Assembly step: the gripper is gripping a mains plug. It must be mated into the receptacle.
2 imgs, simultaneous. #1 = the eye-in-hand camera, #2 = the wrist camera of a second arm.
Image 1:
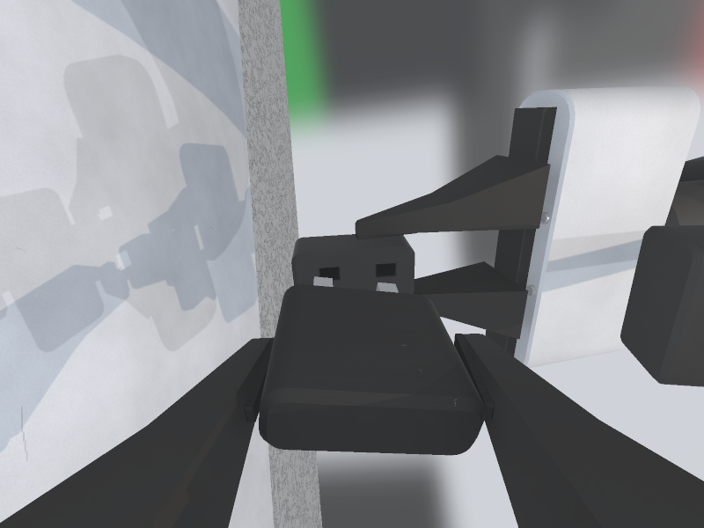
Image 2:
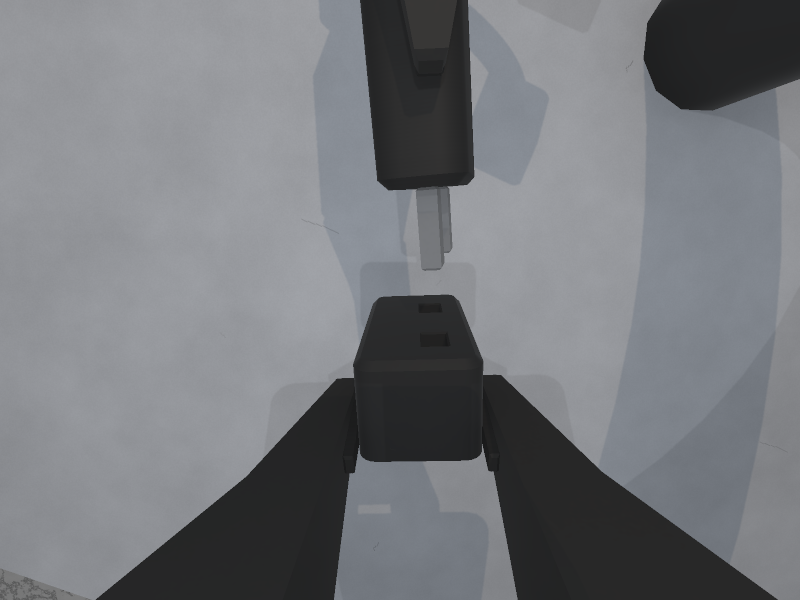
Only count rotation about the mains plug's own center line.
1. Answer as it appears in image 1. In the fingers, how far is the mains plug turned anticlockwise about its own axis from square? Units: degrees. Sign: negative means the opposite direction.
-10

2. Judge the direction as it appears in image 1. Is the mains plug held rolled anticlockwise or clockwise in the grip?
Clockwise
